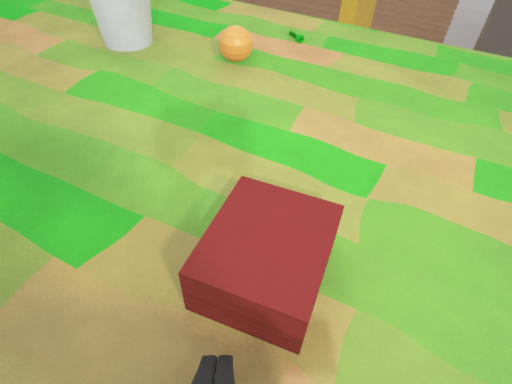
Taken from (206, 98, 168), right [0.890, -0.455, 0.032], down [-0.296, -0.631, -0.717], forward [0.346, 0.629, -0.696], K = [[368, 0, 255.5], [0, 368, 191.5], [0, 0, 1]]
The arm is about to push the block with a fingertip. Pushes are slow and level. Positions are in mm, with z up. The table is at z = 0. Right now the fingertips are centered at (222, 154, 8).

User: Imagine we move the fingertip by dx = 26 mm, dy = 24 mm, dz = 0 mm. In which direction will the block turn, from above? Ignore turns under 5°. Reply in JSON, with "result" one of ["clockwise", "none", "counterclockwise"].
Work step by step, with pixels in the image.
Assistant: The push goes from (217, 374) to (249, 301).
In the image, it goes mostly up.
The center of mass is at (267, 255). Projected to the push's height, it's at (266, 264).
The push's line passes through the center of mass.
Pushing up, through the center of mass, slides it with almost no turn.
Answer: {"result": "none"}

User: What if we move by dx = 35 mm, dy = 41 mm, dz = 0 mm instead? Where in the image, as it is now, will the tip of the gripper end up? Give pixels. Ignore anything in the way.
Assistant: (248, 267)

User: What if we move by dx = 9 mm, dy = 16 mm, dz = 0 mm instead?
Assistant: (221, 331)

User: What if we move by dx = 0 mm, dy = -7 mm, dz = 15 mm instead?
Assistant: (222, 375)
